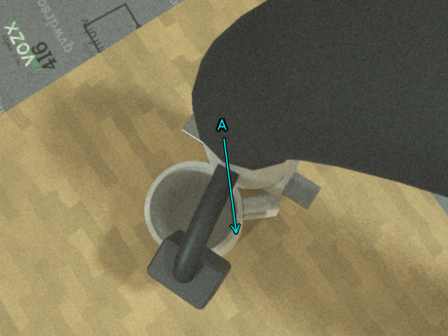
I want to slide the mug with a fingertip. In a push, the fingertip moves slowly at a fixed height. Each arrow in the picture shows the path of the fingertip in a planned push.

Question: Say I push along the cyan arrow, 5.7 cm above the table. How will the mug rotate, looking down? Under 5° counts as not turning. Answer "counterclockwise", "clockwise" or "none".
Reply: clockwise
